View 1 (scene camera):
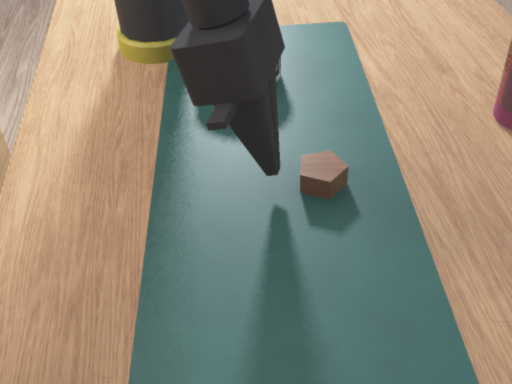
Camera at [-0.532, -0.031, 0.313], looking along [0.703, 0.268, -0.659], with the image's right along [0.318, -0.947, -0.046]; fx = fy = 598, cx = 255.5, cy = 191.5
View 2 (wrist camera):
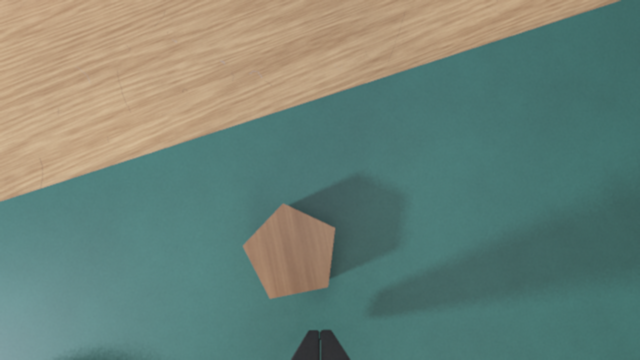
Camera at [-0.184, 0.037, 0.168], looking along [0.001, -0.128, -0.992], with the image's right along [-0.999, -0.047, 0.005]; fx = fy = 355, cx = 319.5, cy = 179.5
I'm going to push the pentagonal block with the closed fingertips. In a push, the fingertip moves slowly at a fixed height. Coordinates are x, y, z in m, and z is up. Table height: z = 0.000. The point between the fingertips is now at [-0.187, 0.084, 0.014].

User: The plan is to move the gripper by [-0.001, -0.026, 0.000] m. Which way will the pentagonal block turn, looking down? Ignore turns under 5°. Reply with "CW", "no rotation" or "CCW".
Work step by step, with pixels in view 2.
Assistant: The push goes from [320, 339] to [325, 274].
In view 2, it goes mostly up.
The center of mass is at [293, 250].
The push's line passes right of the center of mass.
Pushing up, right of the center of mass, turns it counterclockwise.
Answer: CCW
